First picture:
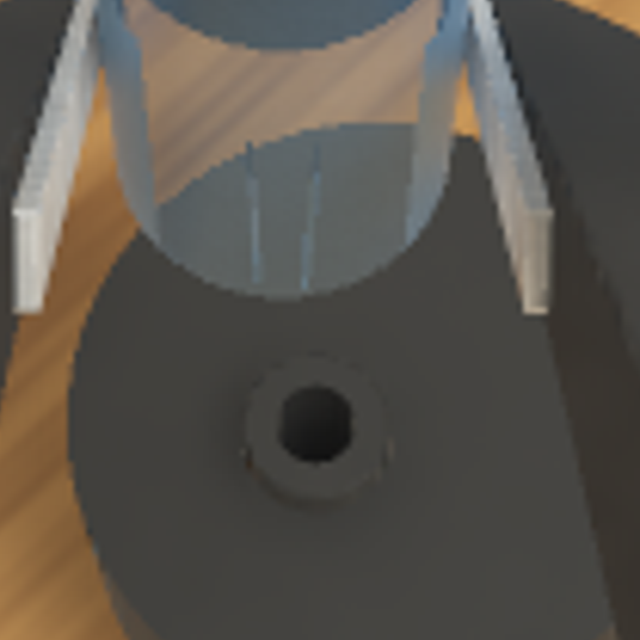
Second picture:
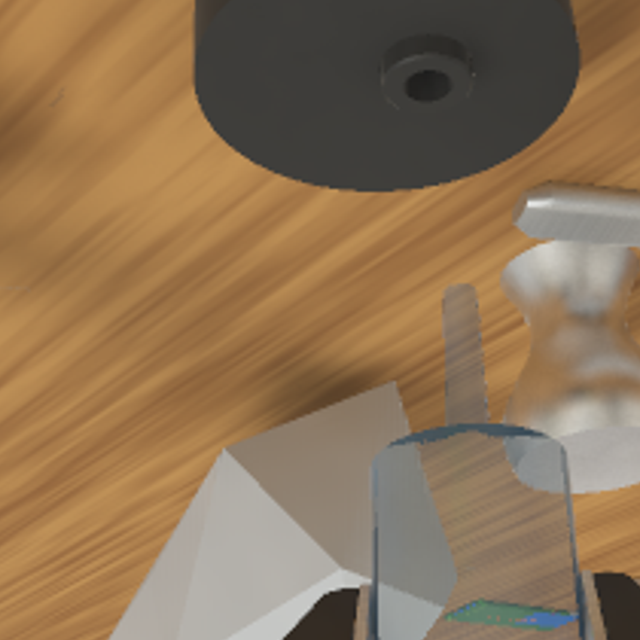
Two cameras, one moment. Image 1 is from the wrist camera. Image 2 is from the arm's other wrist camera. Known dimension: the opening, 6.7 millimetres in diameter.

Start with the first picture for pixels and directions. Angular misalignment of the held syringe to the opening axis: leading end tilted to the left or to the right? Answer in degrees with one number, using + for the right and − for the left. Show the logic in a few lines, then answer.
Leading end at (282, 271)
30 mm back along its center line: (282, 87)
If it were straight, that would be at (260, 78)
The difference has a component of 20.7 px to the right
At about 15.89 px/mm, that's 20.7 / 15.89 = 1.3 mm
Its tail end leans asin(1.3 / 30) = 2° that way, so its leading end points to the left
So: -2

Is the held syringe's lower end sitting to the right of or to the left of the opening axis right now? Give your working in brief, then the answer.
Leading end at (282, 271), opening at (315, 424)
Gap along the axis ≈ 32.4 mm
Pushed straight in, it lands at (300, 430)
Its miss has a component of 16.0 px to the left
Scale that way ≈ 12.11 px/mm
Offset = 16.0 / 12.11 = 1.3 mm
So: left

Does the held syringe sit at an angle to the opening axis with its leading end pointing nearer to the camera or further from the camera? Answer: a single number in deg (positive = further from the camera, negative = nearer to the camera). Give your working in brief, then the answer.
Leading end at (282, 271)
30 mm back along its center line: (282, 87)
If it were straight, that would be at (260, 78)
The difference has a component of 11.7 px nearer to the camera
At about 14.17 px/mm, that's 11.7 / 14.17 = 0.8 mm
Its tail end leans asin(0.8 / 30) = 2° that way, so its leading end points further from the camera
So: 2

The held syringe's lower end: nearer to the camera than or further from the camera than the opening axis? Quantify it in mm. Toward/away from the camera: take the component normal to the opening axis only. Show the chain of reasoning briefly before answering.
The first picture: leading end at (282, 271), opening at (315, 424)
The second picture: leading end at (460, 292), opening at (428, 86)
Let g be the gap along the axis, d the offset away from the first picture's camera, and s the offset to the right in the first picture
s ≈ -1.3 mm
In the first picture it looks 10.9 mm out along the axis: 0.35 g + 0.94 d + 0.01 s = 10.9
In the second picture it looks 24.9 mm out along the axis: 0.78 g + 0.62 d + 0.05 s = 24.9
Solving: g = 32.4 mm, d = -0.4 mm
So: 0.4 mm nearer
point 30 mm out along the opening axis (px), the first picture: (301, 277)
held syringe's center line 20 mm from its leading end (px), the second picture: (468, 444)
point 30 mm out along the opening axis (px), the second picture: (448, 278)
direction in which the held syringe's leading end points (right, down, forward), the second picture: [-0.06, -0.84, 0.54]
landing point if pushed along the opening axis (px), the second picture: (437, 82)

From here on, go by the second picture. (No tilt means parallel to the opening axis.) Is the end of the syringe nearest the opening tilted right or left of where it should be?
right
